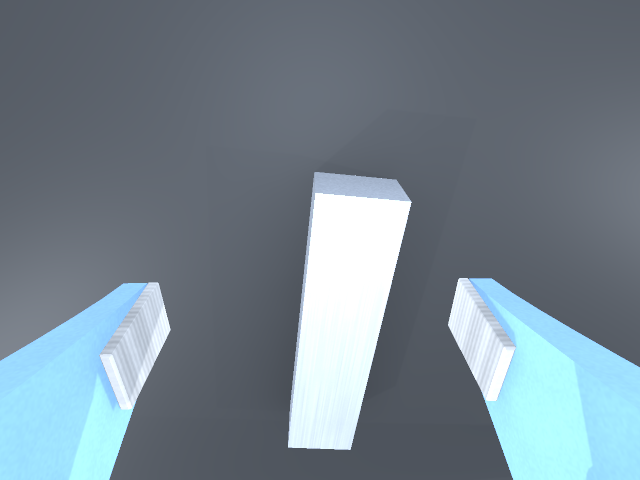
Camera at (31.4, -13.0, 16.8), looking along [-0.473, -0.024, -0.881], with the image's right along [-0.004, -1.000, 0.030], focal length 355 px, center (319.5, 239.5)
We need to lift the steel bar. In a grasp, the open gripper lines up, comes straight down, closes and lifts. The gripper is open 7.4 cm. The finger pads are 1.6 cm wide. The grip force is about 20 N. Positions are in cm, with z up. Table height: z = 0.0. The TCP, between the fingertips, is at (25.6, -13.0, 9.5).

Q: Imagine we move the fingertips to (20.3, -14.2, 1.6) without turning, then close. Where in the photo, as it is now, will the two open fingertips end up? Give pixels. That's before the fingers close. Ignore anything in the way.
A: (264, 288) and (404, 286)

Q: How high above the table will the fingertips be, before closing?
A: 1.6 cm

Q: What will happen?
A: It swings in the fingers, since they grip too far from its center of mass.
